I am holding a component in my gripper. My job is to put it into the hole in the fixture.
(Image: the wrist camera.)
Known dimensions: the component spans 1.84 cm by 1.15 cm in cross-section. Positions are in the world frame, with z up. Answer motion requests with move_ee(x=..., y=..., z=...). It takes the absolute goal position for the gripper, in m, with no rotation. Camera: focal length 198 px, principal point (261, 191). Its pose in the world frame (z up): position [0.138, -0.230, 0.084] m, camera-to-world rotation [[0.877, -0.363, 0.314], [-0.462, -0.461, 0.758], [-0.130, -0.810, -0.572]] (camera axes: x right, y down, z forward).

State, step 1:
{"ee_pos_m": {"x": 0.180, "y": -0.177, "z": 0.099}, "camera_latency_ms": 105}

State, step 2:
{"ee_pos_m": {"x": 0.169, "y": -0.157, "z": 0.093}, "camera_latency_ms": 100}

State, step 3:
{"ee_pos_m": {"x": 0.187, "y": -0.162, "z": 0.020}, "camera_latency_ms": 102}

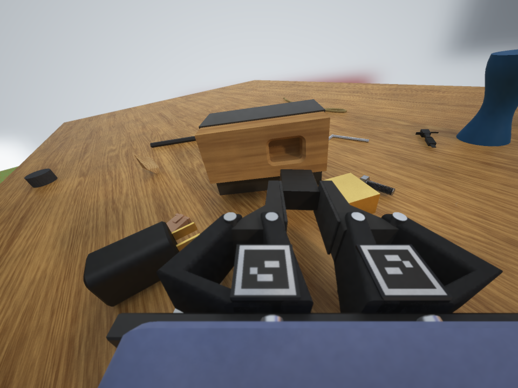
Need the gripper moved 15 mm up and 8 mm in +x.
move_ee(x=0.195, y=-0.162, z=0.035)
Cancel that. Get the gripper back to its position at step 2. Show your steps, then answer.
Now at {"x": 0.187, "y": -0.162, "z": 0.020}
Move by {"x": -0.018, "y": 0.005, "z": 0.073}
x: 0.187 - 0.018 = 0.169
y: -0.162 + 0.005 = -0.157
z: 0.020 + 0.073 = 0.093
Final answer: move_ee(x=0.169, y=-0.157, z=0.093)
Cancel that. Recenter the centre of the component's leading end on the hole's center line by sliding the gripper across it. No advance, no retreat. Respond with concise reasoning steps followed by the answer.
Now at {"x": 0.187, "y": -0.162, "z": 0.020}
Move by {"x": -0.002, "y": 0.001, "z": 0.006}
x: 0.187 - 0.002 = 0.185
y: -0.162 + 0.001 = -0.161
z: 0.020 + 0.006 = 0.026
Final answer: move_ee(x=0.185, y=-0.161, z=0.026)
